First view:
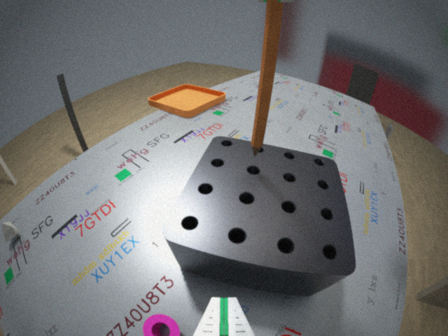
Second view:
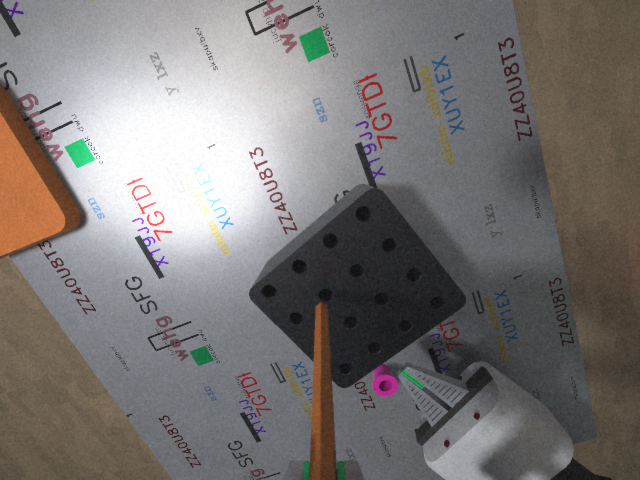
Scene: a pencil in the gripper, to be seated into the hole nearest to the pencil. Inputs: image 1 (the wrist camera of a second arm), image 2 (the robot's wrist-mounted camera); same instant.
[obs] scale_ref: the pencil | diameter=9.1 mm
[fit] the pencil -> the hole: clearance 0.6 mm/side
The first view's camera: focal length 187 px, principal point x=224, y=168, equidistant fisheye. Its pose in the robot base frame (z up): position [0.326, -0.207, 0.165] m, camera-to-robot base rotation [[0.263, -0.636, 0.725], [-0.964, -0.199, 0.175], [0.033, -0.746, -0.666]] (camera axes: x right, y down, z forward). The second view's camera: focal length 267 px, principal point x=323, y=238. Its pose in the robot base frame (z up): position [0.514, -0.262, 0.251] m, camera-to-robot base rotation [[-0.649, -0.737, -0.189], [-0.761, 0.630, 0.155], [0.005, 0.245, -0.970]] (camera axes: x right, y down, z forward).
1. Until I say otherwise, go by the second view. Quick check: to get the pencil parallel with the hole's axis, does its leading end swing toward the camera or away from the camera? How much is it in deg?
0°
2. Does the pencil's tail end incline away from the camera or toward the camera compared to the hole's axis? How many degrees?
0°
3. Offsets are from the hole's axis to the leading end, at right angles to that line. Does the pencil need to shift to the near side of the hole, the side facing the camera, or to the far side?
far
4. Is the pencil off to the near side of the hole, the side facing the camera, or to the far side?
near
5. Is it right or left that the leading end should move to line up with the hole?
Right
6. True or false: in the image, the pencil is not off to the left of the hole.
False
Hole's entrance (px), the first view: x=253, y=169
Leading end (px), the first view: x=254, y=157
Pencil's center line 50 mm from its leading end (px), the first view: x=264, y=98
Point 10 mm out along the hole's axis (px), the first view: x=255, y=160
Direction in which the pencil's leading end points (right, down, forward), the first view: [-0.03, 0.74, 0.67]
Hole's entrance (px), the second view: x=325, y=295
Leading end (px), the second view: x=321, y=299
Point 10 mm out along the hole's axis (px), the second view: x=325, y=301
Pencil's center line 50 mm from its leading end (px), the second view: x=322, y=342
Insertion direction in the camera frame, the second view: [0.00, -0.24, 0.97]
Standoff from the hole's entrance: 1.05 cm
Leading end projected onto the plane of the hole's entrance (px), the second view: x=321, y=293
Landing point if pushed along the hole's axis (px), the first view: x=252, y=167
